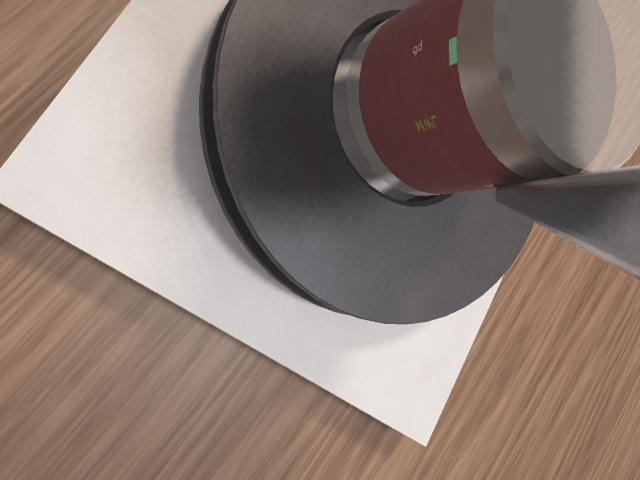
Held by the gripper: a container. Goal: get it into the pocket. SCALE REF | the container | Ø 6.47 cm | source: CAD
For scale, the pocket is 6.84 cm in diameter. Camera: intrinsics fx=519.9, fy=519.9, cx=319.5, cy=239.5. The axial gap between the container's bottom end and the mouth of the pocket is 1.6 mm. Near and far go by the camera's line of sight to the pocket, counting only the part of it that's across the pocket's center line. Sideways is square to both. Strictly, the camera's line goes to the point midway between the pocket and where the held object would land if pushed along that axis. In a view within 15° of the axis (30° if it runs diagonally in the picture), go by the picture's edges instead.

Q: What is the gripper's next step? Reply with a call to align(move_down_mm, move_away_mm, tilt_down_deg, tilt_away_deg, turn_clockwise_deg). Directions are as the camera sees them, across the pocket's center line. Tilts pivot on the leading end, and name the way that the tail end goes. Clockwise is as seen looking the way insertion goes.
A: align(0.1, -0.1, 0, 0, 0)
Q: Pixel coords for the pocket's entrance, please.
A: [414, 109]
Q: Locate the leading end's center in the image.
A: [417, 108]
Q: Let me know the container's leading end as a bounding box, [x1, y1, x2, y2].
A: [347, 24, 477, 190]
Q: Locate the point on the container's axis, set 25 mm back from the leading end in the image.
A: [466, 92]
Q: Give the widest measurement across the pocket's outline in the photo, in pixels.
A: 187
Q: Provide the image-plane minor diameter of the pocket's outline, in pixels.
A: 144
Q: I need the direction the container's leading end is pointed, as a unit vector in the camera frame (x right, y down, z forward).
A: [-0.47, -0.01, 0.88]
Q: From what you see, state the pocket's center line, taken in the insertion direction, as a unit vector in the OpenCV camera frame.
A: [-0.47, -0.01, 0.88]
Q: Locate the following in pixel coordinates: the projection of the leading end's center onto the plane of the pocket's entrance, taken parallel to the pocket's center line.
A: [414, 109]
